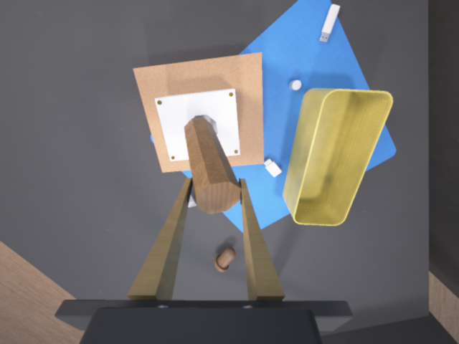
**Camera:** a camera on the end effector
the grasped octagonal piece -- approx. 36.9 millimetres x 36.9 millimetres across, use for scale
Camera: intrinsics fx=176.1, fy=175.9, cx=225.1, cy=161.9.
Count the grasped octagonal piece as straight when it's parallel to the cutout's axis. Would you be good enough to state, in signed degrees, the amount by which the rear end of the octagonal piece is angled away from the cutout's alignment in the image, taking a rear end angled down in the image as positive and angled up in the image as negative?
+14°

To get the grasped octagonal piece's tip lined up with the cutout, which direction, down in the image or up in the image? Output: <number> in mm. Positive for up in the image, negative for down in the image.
1

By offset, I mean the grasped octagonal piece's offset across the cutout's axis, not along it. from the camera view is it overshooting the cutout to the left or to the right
to the left

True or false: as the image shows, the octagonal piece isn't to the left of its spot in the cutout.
False

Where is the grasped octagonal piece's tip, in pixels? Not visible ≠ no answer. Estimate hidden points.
(198, 131)

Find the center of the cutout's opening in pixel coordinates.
(203, 129)

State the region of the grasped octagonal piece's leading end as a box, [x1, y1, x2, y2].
[183, 117, 212, 143]

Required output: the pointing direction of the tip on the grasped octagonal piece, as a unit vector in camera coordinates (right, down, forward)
[-0.26, -0.61, 0.75]

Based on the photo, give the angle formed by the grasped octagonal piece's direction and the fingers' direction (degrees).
15°

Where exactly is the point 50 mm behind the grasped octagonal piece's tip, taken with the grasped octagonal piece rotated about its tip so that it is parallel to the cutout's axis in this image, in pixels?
(191, 142)

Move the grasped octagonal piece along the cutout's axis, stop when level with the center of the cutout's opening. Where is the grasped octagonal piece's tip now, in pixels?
(199, 129)
